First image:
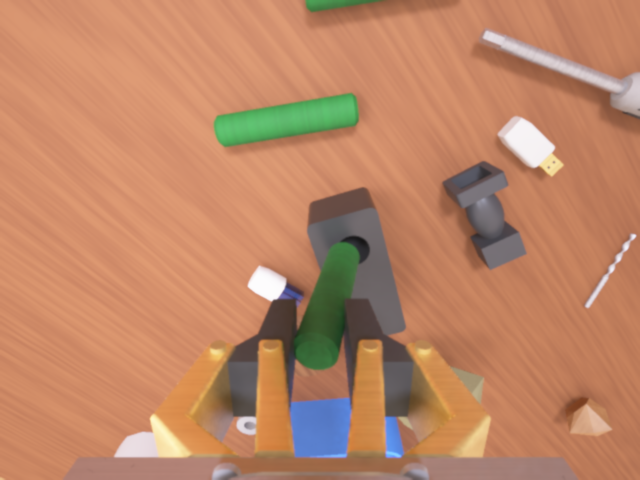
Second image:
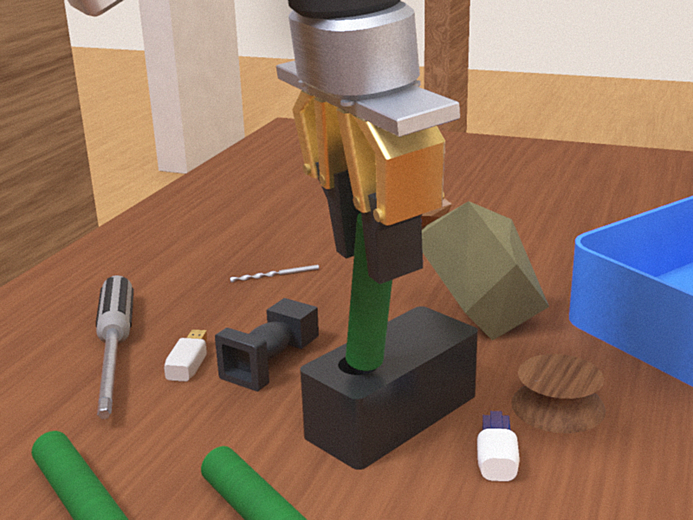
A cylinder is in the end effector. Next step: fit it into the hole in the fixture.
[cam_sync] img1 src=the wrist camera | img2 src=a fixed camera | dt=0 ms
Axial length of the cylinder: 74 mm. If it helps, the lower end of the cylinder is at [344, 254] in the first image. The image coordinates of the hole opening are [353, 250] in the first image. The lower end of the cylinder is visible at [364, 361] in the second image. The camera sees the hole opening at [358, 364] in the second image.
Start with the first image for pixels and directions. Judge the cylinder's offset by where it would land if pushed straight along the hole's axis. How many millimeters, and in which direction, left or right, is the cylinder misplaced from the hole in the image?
5 mm, left

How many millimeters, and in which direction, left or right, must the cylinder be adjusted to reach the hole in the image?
5 mm, right
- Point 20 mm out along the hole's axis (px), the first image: [356, 269]
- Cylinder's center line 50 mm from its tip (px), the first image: [326, 312]
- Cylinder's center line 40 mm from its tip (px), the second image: [371, 286]
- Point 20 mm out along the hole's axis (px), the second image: [357, 324]
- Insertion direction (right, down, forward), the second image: [0.03, 0.91, 0.41]
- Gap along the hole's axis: 4 mm
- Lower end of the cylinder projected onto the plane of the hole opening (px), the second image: [364, 369]
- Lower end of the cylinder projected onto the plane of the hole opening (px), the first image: [343, 251]

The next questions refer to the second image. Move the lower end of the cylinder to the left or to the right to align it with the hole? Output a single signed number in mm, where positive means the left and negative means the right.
+3

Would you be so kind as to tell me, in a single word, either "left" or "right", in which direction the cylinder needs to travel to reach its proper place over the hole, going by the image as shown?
left
